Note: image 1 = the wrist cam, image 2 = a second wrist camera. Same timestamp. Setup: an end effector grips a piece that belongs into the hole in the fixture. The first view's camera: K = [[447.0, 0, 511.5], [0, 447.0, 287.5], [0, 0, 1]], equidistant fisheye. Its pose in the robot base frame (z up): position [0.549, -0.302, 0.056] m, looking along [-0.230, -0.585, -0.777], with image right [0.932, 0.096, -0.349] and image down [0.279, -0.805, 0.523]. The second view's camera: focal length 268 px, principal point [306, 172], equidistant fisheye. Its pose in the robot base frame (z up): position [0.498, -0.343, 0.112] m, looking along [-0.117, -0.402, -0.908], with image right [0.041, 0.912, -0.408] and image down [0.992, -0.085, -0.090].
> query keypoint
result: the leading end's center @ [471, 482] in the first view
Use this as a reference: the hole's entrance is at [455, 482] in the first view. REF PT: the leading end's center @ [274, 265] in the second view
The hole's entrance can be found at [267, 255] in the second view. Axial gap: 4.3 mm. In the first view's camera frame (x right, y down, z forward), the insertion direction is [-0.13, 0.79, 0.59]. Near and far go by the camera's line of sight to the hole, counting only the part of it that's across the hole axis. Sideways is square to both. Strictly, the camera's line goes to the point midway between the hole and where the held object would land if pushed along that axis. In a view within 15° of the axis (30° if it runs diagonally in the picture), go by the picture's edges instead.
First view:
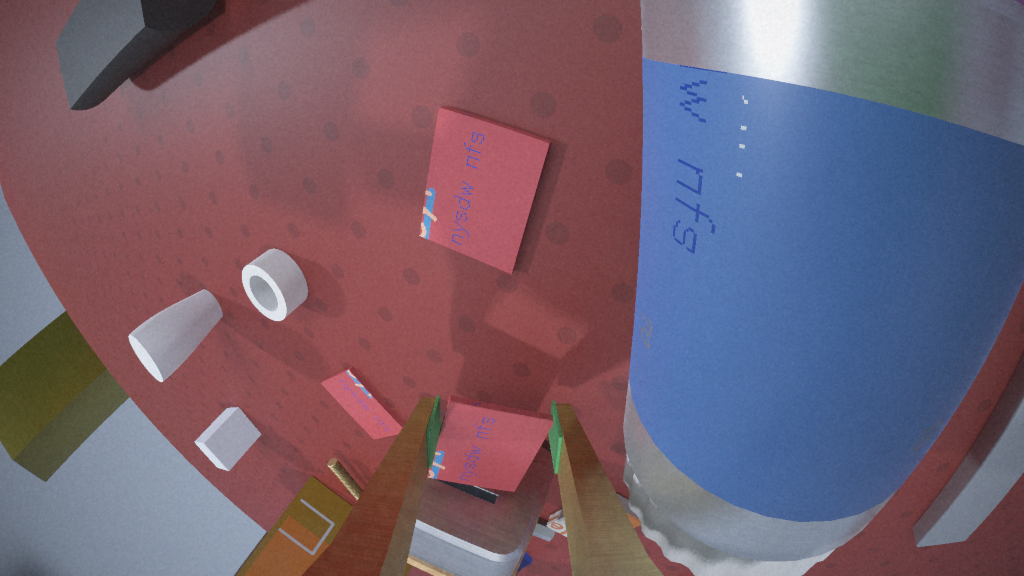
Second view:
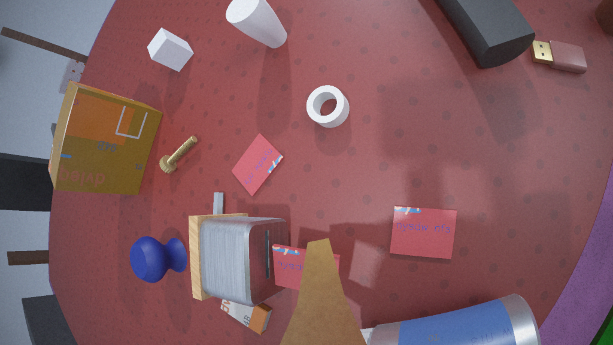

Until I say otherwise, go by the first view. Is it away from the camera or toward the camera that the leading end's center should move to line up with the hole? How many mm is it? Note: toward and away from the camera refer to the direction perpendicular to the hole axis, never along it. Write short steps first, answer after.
The first view: leading end at [471, 482], hole at [455, 482]
The second view: leading end at [274, 265], hole at [267, 255]
Let g be the gap along the axis, d the offset away from the first view's camera, and s the offset to the right in the first view
s ≈ 4.4 mm
In the first view it looks 0.4 mm out along the axis: 0.47 g + 0.88 d - 0.03 s = 0.4
In the second view it looks 4.2 mm out along the axis: 0.85 g + 0.44 d + 0.29 s = 4.2
Solving: g = 4.3 mm, d = -1.7 mm
So: Away, 1.7 mm
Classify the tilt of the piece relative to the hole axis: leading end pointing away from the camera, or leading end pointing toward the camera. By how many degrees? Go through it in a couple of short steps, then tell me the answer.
Leading end at [471, 482]
30 mm back along its center line: [500, 414]
If it were straight, that would be at [480, 419]
The difference has a component of 8.1 px away from the camera
At about 3.58 px/mm, that's 8.1 / 3.58 = 2.3 mm
Its rear end leans asin(2.3 / 30) = 4° that way, so its leading end points toward the camera
So: Toward, 4°
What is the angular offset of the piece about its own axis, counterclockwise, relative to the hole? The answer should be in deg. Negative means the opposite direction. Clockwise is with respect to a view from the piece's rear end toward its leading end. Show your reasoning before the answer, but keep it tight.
Across its leading end, its midline runs from [427, 474] to [513, 489]
Matched to the hole, that would run from [432, 462] to [511, 501]
So it's rolled about 20° counterclockwise
So: 20
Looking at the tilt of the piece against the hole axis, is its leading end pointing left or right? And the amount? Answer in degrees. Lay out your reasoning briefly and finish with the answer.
Leading end at [471, 482]
30 mm back along its center line: [500, 414]
If it were straight, that would be at [480, 419]
The difference has a component of 20.3 px right
At about 4.52 px/mm, that's 20.3 / 4.52 = 4.5 mm
Its rear end leans asin(4.5 / 30) = 9° that way, so its leading end points left
So: Left, 9°
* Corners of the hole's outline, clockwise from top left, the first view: [418, 461], [497, 495], [494, 503], [413, 468]
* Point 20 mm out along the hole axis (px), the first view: [458, 445]
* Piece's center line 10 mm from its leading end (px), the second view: [293, 269]
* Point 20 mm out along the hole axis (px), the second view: [303, 259]
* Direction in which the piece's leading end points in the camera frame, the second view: [-0.95, -0.08, 0.30]
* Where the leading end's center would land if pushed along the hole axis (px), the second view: [267, 264]
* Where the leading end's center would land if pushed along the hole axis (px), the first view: [470, 489]
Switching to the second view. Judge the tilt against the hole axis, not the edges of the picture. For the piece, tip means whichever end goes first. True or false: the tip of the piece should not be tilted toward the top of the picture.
True
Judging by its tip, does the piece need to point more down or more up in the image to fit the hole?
down
